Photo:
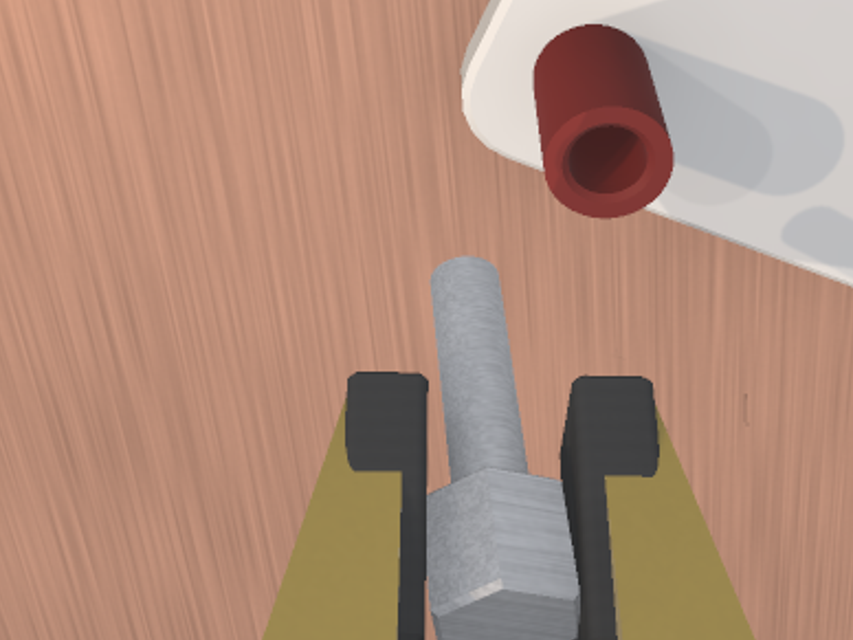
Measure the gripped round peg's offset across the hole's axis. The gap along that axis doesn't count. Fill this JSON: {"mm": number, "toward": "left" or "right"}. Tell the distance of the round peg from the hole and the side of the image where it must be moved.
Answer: {"mm": 15, "toward": "right"}
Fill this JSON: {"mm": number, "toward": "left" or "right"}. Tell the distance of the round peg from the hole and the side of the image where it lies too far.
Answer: {"mm": 15, "toward": "left"}
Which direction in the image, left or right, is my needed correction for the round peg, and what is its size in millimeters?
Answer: Right, 15 mm
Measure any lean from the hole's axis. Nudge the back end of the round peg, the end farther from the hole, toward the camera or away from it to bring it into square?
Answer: Toward the camera
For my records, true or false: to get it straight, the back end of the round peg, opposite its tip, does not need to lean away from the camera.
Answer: True
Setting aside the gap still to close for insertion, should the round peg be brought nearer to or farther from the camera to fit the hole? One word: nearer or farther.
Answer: nearer
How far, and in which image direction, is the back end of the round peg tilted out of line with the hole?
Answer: 3° to the right
